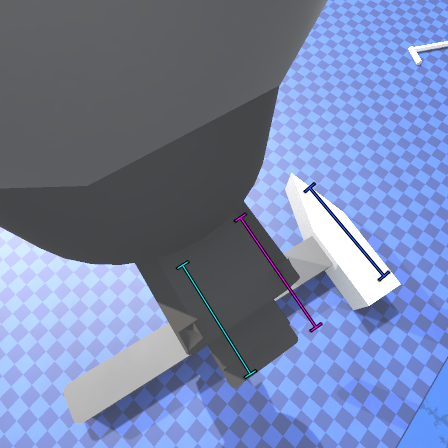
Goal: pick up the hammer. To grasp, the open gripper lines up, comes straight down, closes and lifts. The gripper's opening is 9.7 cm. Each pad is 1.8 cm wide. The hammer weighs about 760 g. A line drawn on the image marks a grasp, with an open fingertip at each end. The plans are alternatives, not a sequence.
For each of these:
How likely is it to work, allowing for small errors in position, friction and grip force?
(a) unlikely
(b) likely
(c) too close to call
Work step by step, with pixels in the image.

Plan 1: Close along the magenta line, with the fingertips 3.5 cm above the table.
Open fingertips: (240, 217) and (315, 327)
Way in: clear.
Between the pads: nothing. They close 1.2 cm short of it.
Answer: a

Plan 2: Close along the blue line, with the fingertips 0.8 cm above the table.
Open fingertips: (309, 187) and (383, 276)
Way in: a finger hits the hammer at (389, 276).
Answer: a
